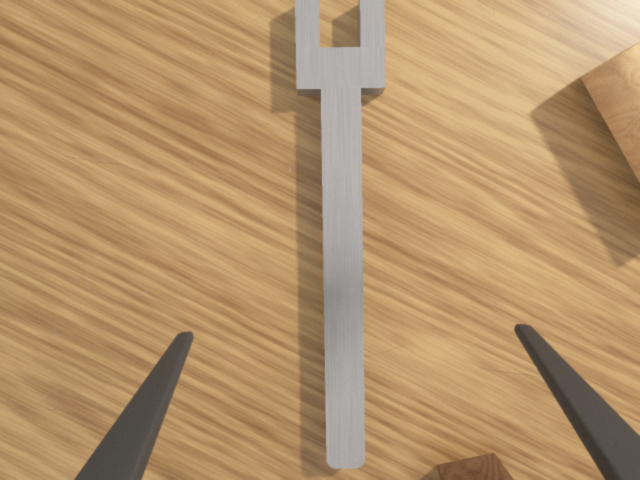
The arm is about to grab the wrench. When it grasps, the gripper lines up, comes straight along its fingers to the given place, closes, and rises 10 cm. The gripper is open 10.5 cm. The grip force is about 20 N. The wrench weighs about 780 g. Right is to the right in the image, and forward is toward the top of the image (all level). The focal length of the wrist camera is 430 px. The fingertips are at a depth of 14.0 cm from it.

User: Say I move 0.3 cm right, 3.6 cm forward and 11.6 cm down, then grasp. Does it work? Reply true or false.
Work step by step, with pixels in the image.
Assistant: Open fingertips: (254, 222) and (431, 218)
Their height above the table: 0.9 cm
Way in: clear.
The fingers overlap it by 0.6 cm from their tips.
Width at the pads: 2.2 cm
Once gripped, the pads press on it head-on.
Weight: about 780 g
Center of mass: (341, 215)
The pads can hold that.
Answer: true

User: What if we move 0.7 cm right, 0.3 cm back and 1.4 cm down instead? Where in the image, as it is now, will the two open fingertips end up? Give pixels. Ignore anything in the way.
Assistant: (224, 333) and (516, 326)

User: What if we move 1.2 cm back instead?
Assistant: (193, 371) and (513, 363)

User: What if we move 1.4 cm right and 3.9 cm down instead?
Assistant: (255, 310) and (506, 304)

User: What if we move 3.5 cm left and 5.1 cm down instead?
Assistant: (149, 304) and (385, 298)

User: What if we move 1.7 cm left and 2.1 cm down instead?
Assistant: (165, 320) and (444, 313)

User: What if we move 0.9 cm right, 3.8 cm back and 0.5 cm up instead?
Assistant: (218, 458) and (547, 451)

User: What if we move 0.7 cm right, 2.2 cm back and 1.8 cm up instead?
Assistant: (199, 427) and (566, 419)
